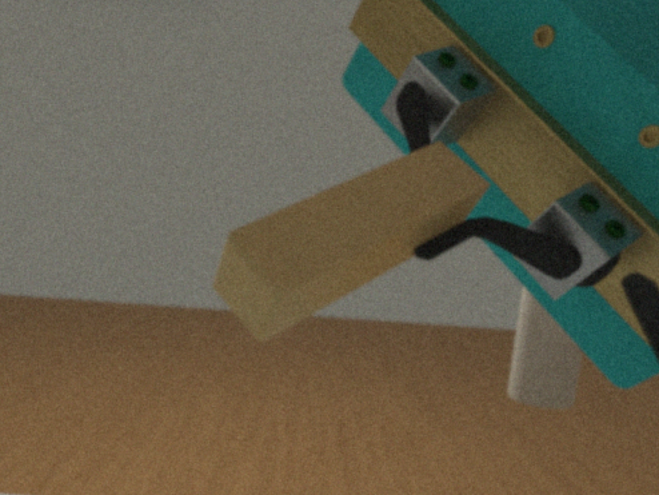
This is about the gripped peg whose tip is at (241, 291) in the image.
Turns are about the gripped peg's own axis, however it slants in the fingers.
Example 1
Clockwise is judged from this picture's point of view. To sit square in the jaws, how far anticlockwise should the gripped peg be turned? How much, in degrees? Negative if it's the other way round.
-5.8

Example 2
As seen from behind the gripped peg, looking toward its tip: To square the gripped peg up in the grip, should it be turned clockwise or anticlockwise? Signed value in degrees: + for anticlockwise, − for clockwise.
+5.8
